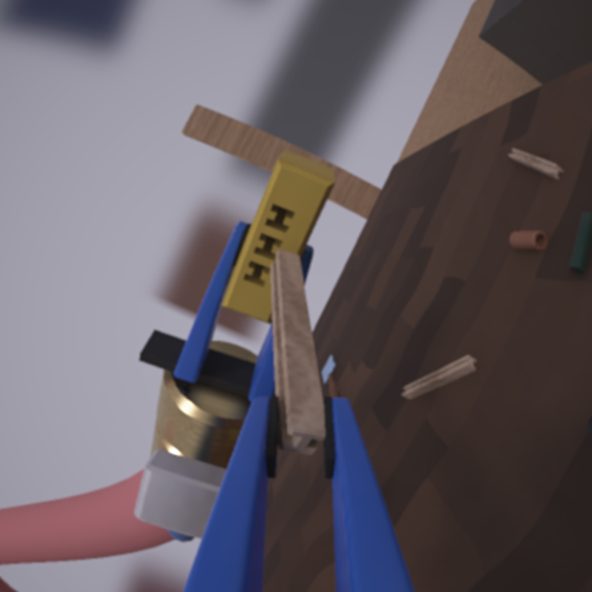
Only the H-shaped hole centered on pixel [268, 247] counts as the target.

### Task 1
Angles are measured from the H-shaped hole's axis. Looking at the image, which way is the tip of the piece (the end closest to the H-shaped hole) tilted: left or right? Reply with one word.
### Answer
left
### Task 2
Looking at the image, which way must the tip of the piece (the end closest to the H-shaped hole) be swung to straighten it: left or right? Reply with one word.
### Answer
right
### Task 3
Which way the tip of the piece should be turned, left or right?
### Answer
It should be turned to the right.
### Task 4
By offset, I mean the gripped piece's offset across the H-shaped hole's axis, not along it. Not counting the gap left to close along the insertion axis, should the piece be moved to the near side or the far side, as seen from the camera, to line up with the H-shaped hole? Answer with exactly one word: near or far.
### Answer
near
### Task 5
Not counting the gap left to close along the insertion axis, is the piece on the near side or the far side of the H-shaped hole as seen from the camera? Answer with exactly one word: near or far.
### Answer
far
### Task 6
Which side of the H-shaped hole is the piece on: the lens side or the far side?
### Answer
the far side
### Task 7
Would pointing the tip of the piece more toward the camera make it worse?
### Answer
Yes
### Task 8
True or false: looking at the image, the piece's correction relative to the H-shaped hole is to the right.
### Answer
False
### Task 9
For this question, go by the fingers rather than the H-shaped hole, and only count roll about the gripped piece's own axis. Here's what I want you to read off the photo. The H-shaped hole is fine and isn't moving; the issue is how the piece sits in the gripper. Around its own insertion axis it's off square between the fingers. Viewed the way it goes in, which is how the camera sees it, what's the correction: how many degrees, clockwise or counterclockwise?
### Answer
22 degrees counterclockwise
